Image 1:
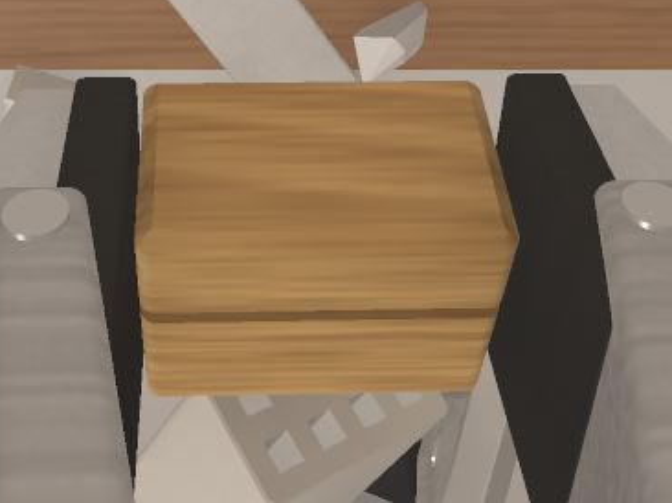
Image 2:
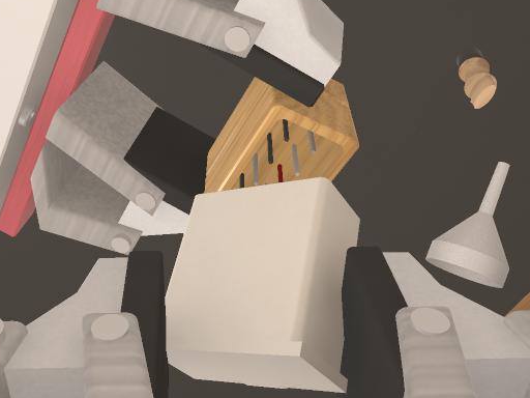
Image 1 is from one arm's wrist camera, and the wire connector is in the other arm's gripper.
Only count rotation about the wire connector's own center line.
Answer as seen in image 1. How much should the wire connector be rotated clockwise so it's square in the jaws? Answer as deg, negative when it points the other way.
-35.4
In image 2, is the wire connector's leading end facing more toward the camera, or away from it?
away
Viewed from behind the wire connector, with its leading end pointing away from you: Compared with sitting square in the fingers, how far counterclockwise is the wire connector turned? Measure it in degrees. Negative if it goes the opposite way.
35.4
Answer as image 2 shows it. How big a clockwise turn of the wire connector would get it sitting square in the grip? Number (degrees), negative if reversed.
35.4
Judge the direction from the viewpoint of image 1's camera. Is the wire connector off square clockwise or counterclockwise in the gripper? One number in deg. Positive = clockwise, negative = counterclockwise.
35.4
